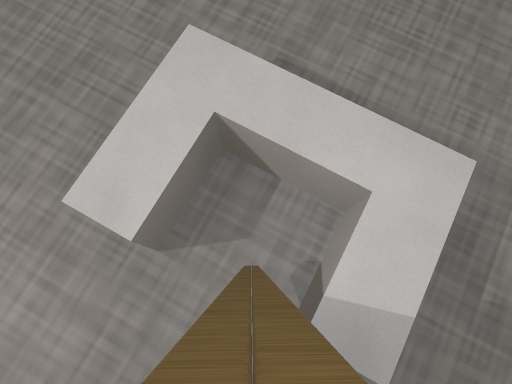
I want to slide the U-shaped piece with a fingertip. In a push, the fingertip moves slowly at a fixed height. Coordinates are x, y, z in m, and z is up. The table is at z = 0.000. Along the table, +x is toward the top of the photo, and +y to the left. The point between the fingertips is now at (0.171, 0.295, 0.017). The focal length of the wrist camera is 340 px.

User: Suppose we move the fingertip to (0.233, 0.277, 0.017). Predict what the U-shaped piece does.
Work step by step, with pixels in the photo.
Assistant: The push goes from (251, 273) to (299, 105).
In the photo, it goes mostly up.
The center of mass is at (279, 178).
The push's line passes through the center of mass.
Pushing up, through the center of mass, slides it with almost no turn.
Answer: It slides along with almost no turn.
